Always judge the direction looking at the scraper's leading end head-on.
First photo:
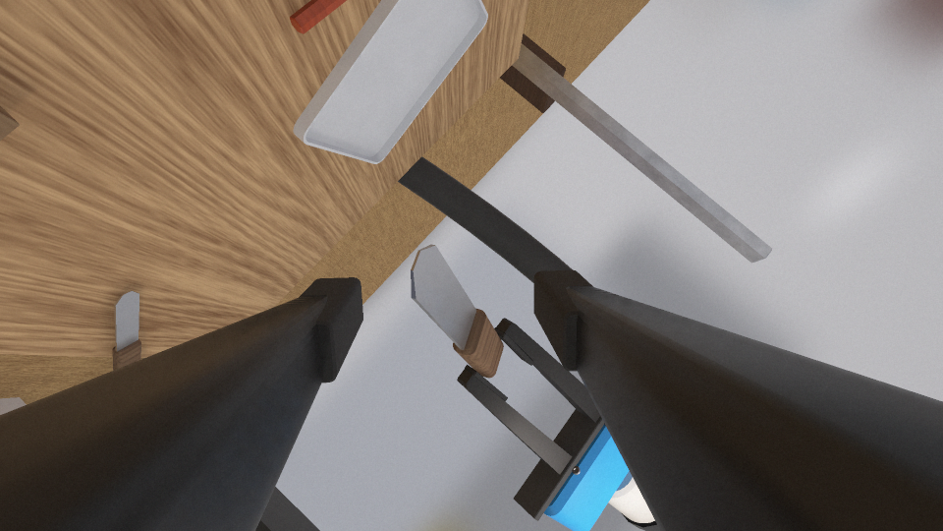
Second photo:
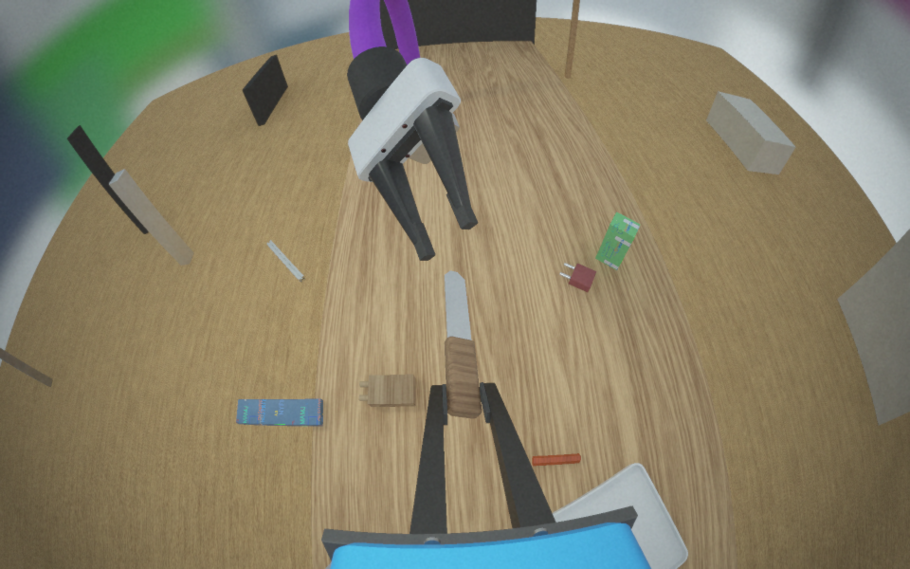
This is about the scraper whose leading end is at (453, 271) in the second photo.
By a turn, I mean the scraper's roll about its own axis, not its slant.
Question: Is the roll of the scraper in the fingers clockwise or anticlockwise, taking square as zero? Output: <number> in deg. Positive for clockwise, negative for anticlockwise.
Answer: -20
